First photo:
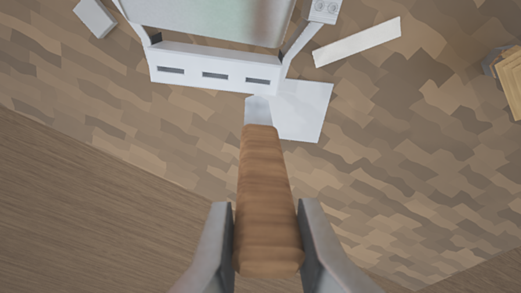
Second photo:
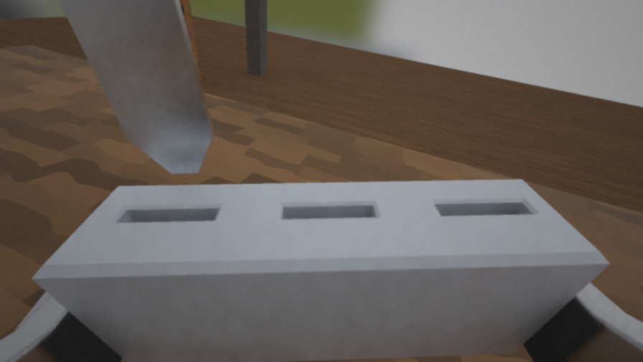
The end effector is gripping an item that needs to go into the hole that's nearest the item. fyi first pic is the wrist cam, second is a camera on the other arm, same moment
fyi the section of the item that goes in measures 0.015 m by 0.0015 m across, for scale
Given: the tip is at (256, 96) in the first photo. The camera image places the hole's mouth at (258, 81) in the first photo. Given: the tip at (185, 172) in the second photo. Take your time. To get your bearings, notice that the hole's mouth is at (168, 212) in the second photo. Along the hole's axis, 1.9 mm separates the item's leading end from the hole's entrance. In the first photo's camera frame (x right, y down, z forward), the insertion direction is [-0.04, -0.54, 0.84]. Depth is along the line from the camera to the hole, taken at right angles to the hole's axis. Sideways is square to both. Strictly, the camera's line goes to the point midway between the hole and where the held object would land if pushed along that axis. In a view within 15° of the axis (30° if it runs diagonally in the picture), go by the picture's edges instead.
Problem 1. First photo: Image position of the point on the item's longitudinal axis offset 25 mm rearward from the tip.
(257, 111)
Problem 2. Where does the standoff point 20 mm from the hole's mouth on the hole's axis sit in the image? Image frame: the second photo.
(114, 100)
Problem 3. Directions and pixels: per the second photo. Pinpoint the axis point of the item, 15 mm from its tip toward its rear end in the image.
(157, 97)
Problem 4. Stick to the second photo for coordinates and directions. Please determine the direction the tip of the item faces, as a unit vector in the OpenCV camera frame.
[0.00, 0.80, 0.60]
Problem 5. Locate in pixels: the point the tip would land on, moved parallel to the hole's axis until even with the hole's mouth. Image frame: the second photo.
(188, 180)
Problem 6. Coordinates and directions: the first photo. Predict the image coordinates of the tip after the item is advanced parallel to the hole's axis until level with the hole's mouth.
(256, 95)
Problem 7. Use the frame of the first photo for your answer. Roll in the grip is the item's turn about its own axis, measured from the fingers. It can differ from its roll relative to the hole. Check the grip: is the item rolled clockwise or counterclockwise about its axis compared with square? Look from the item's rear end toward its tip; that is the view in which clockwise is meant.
Clockwise
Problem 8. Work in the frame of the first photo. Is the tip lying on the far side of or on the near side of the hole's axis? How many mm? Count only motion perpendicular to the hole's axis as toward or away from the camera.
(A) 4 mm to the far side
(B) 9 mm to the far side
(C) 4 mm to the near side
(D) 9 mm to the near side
B
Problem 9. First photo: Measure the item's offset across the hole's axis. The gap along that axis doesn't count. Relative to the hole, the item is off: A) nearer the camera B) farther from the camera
B
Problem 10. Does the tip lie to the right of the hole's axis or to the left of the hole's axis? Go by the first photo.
Left
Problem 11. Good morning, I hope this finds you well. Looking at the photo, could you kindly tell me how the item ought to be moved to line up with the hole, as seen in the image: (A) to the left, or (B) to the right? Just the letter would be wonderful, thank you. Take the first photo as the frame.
B
